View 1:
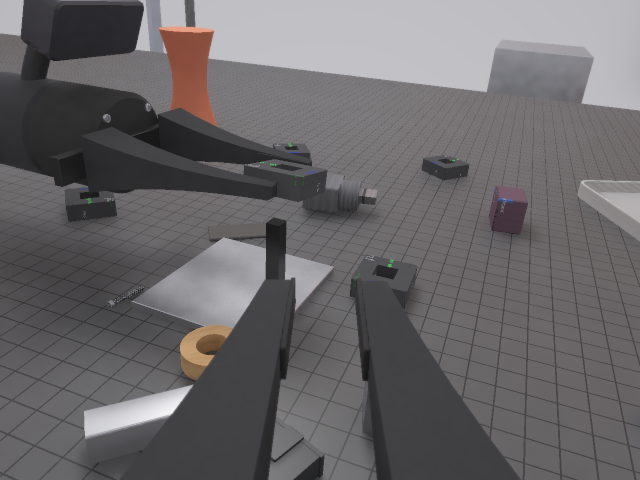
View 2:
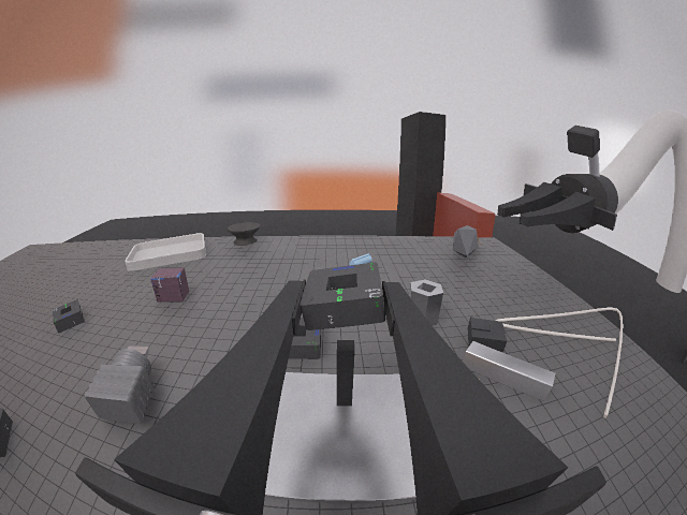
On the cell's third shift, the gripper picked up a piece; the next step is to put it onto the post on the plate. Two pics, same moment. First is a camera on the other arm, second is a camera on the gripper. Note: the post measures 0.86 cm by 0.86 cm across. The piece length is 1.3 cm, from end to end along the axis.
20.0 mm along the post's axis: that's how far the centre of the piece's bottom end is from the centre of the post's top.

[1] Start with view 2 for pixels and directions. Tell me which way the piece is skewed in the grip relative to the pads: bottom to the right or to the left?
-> right
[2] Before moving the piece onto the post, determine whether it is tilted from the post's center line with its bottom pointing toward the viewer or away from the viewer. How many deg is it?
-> 1° away
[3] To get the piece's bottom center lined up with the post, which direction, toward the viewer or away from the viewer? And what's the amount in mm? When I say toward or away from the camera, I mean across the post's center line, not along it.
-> 4.9 mm toward
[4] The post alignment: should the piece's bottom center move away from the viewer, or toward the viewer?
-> toward
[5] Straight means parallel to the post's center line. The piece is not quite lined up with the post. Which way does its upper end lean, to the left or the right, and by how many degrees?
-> To the left, 10°
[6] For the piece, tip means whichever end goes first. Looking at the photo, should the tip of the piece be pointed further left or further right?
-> It should be pointed further left.
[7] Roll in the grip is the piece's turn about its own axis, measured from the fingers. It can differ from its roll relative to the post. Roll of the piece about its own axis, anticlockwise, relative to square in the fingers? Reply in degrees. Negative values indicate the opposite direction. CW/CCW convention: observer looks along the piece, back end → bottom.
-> -1
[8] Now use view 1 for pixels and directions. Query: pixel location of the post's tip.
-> [276, 221]
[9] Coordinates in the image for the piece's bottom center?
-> [284, 190]
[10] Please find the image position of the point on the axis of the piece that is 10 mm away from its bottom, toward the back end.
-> [286, 172]
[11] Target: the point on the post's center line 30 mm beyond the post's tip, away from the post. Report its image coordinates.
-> [277, 171]
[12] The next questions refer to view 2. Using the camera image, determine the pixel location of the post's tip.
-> [345, 345]
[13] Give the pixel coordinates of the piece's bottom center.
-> [346, 305]
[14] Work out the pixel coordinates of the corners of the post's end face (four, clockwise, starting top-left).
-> [337, 339], [354, 340], [354, 350], [336, 350]
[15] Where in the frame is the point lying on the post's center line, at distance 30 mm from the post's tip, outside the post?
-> [346, 292]
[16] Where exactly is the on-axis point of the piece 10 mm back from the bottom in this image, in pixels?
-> [343, 287]
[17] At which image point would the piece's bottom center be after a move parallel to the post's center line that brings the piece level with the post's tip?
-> [345, 339]
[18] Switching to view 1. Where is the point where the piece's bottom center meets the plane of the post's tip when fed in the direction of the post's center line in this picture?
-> [284, 223]
